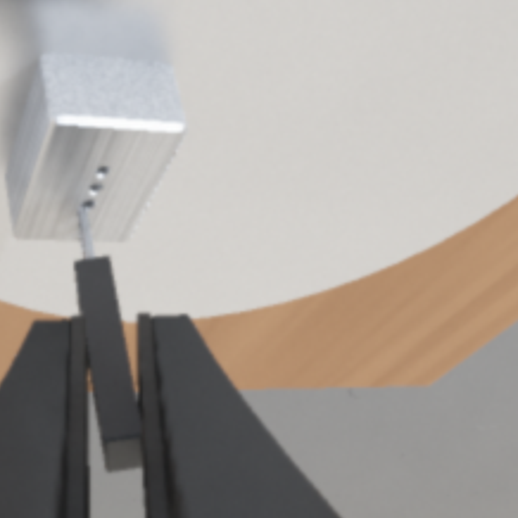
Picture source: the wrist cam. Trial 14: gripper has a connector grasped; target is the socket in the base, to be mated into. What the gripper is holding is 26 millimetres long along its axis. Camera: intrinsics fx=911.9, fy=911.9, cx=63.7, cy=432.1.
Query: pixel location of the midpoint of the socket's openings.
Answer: (95, 189)

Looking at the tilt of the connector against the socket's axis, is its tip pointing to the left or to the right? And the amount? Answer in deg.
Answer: 0 degrees

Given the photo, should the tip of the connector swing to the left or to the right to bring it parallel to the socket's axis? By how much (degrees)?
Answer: 0 degrees

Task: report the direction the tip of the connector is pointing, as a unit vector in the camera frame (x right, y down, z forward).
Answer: [-0.14, -0.92, 0.37]

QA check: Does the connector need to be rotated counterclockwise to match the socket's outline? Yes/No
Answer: No

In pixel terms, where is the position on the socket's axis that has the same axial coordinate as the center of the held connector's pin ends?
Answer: (95, 190)

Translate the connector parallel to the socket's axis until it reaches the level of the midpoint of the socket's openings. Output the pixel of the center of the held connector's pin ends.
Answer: (82, 222)

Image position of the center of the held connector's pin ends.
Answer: (82, 224)

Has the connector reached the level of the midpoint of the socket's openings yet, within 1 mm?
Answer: Yes

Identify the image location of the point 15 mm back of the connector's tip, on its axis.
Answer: (105, 353)

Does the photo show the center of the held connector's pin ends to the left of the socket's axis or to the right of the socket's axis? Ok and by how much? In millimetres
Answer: 1.8 mm left

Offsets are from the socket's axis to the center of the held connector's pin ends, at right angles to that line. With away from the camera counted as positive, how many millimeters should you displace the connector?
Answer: -5.1 mm

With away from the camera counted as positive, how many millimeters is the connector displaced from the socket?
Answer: 5.1 mm
